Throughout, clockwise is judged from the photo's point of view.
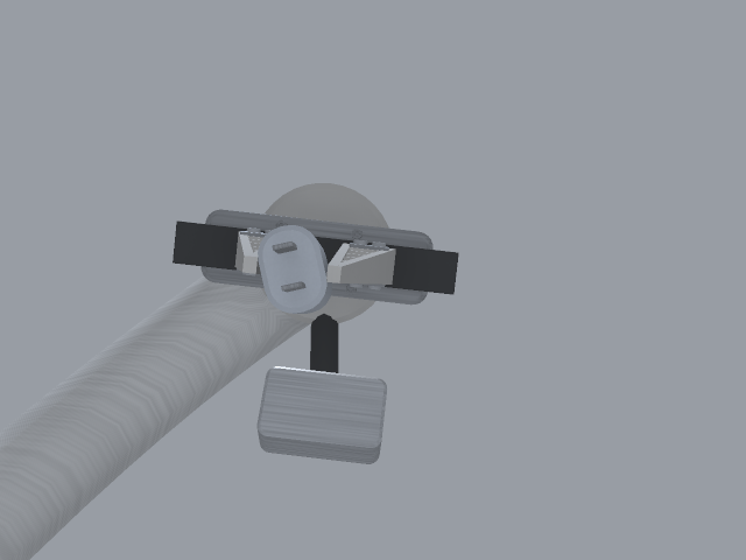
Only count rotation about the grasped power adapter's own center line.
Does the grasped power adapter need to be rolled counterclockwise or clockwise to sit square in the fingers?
clockwise
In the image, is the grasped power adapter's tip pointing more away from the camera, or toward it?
toward
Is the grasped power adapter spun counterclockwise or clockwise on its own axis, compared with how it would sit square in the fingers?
counterclockwise
